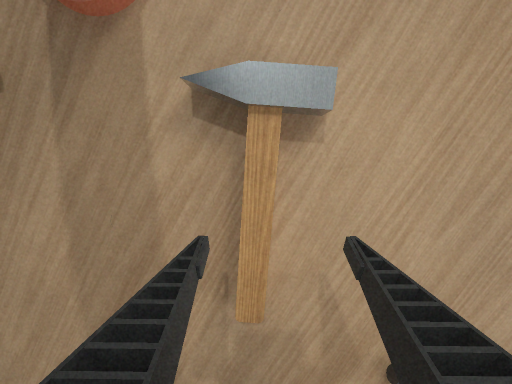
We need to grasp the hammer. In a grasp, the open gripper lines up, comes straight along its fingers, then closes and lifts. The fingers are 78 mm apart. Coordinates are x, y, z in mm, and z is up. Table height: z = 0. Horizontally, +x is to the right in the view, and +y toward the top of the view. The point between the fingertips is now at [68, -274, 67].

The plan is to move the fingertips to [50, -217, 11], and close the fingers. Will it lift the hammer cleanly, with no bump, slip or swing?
No.
